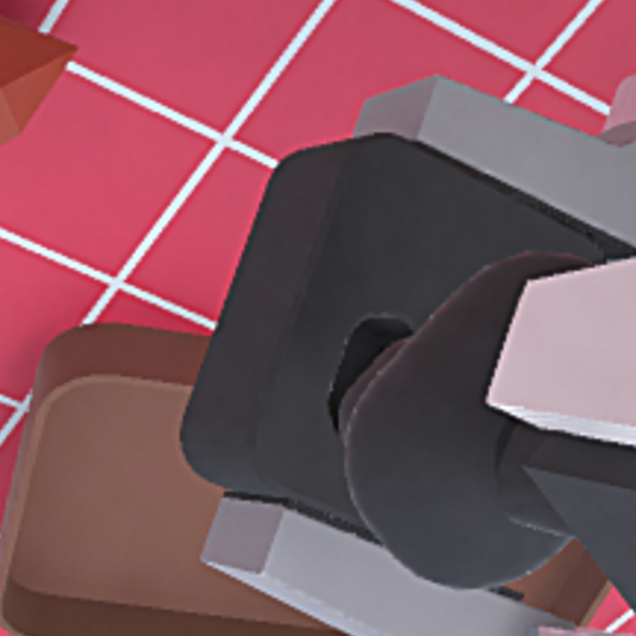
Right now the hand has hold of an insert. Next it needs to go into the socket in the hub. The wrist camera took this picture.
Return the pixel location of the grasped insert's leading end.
(390, 400)
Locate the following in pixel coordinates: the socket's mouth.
(377, 380)
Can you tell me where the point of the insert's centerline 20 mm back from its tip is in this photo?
(524, 423)
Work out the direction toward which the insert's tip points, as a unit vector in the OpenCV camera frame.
[-0.40, -0.13, 0.90]
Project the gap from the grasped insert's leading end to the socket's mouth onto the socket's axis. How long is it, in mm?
10.6 mm
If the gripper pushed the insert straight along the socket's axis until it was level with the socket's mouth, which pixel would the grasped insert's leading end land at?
(333, 397)
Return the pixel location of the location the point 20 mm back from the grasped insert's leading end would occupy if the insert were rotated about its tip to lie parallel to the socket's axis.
(519, 406)
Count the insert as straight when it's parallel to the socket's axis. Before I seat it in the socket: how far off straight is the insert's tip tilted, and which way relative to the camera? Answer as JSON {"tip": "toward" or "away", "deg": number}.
{"tip": "toward", "deg": 2}
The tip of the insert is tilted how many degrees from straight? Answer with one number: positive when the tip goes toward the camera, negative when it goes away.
+2°
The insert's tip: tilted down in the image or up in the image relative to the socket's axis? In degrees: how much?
up, 4 degrees
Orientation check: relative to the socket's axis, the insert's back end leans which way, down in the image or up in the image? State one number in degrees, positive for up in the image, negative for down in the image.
-4
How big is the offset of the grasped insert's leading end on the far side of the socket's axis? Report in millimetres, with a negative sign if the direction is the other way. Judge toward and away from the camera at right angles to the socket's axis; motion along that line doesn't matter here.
-5.0
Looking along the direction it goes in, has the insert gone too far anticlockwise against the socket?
No
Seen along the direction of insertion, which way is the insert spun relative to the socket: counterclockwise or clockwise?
It's spun clockwise.
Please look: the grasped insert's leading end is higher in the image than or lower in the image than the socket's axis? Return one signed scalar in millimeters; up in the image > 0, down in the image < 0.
-1.8
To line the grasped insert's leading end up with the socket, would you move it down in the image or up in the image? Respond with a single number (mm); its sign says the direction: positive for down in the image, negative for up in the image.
-1.8
